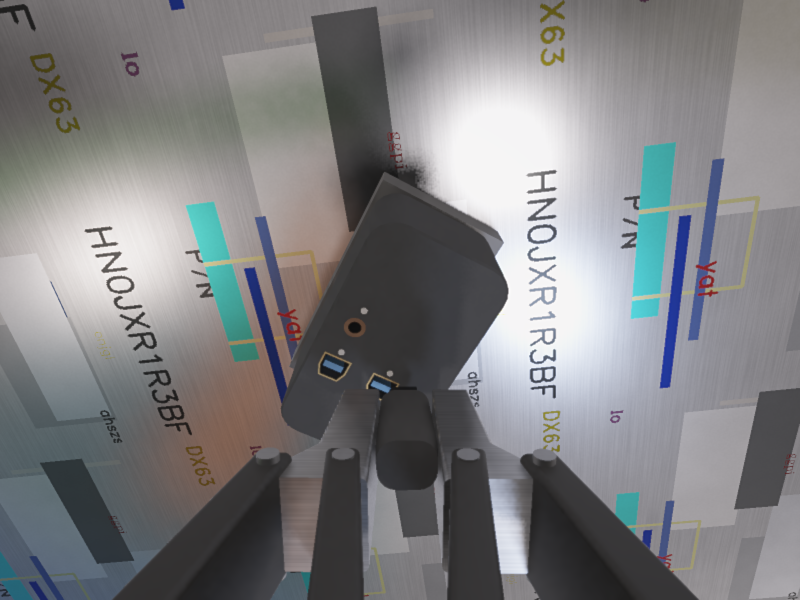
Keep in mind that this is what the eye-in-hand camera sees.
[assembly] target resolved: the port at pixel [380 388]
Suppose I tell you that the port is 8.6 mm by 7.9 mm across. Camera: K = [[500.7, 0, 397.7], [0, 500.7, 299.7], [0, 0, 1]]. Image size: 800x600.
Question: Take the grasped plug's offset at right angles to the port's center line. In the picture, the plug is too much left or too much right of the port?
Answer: Too much right

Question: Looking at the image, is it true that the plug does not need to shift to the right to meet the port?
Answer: Yes

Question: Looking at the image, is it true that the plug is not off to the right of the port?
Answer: No

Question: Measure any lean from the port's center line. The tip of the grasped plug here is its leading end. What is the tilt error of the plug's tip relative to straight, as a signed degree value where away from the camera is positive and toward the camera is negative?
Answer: +20°

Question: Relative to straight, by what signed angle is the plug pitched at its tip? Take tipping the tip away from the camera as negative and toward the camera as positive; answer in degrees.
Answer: -20°

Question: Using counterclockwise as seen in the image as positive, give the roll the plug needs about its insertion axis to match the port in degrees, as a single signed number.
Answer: -28

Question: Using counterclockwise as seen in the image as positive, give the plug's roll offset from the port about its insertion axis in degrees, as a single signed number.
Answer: 28
